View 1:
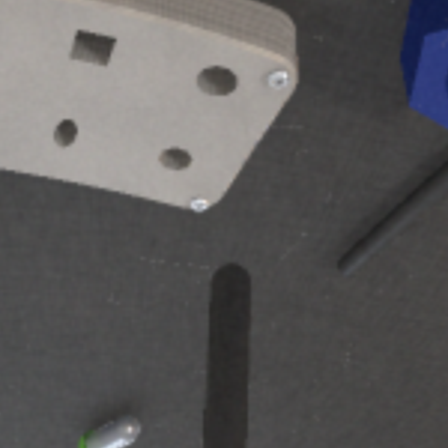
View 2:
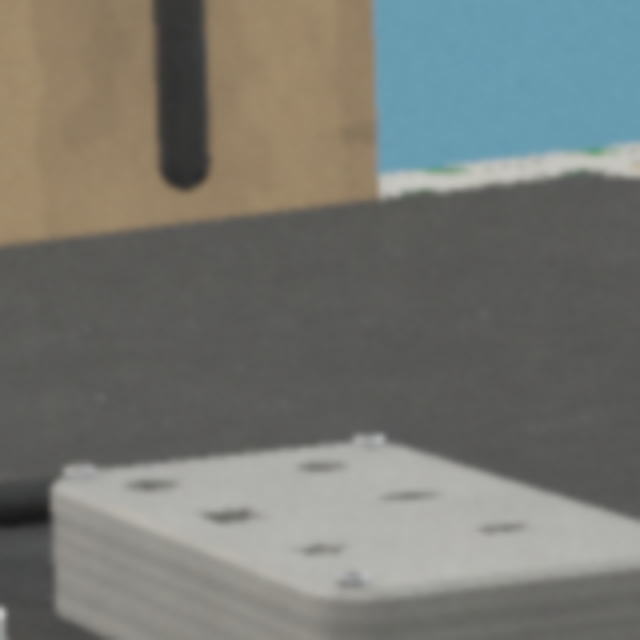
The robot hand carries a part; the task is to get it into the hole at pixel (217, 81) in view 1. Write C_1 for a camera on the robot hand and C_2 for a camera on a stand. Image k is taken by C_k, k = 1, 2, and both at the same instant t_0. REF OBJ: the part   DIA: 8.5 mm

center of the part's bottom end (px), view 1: (231, 267)
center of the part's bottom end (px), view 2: (185, 190)
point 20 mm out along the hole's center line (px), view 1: (212, 137)
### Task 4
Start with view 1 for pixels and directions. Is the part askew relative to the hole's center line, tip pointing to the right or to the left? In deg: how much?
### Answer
0°
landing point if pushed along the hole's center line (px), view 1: (237, 126)
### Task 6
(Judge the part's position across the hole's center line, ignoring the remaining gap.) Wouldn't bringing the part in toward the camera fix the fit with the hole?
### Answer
Yes
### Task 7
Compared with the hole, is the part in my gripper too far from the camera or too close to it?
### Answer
It's too far from the camera.
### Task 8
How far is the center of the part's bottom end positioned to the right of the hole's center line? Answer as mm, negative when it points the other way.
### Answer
5
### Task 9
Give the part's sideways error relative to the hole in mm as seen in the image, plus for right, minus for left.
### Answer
+5 mm
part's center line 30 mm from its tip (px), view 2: (179, 2)
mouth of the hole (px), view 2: (152, 485)
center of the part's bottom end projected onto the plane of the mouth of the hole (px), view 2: (194, 467)
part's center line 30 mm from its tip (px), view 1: (226, 393)
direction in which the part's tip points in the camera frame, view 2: [0.05, 0.99, 0.12]
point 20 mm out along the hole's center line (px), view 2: (148, 359)
